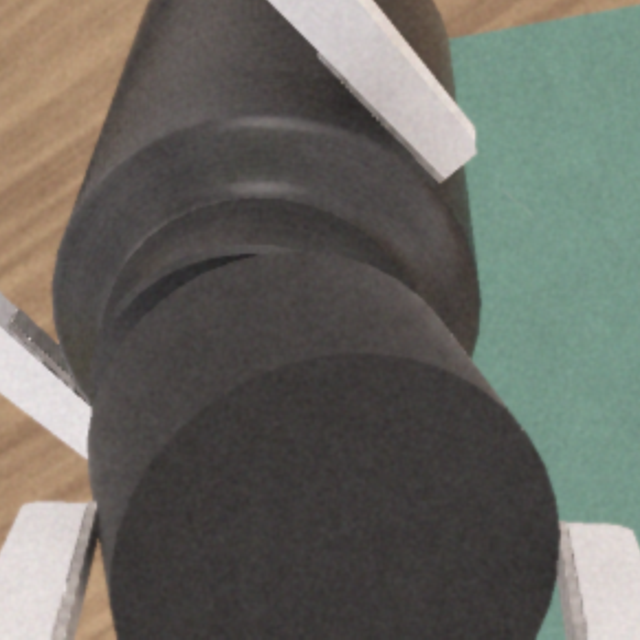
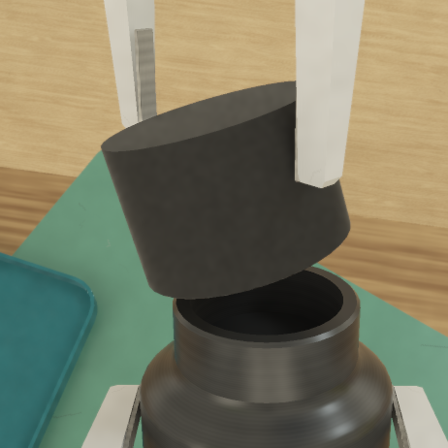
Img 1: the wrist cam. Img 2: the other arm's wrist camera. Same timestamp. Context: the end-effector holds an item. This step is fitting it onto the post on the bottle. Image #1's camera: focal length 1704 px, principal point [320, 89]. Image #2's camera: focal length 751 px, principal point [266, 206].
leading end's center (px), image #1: [284, 438]
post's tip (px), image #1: [255, 398]
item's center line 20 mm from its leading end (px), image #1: [318, 517]
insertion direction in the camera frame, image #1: [0.03, -0.38, 0.93]
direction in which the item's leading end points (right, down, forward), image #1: [-0.20, -0.23, 0.95]
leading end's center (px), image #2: [248, 249]
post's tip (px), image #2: [266, 296]
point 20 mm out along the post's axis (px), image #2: [266, 212]
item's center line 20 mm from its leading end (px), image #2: [223, 164]
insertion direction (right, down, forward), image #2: [0.00, 0.94, 0.34]
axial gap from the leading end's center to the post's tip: 1.07 cm
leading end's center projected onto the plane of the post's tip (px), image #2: [249, 293]
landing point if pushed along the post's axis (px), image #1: [288, 388]
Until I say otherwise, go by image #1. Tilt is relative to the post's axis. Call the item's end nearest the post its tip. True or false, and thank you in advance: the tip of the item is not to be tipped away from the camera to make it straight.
True
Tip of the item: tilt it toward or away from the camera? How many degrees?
Toward, 10°
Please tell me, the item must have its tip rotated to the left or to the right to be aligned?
To the right.
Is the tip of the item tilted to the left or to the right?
The tip is tilted to the left.
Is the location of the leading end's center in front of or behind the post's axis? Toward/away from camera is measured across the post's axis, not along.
in front
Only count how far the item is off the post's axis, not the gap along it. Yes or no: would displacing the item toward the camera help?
No
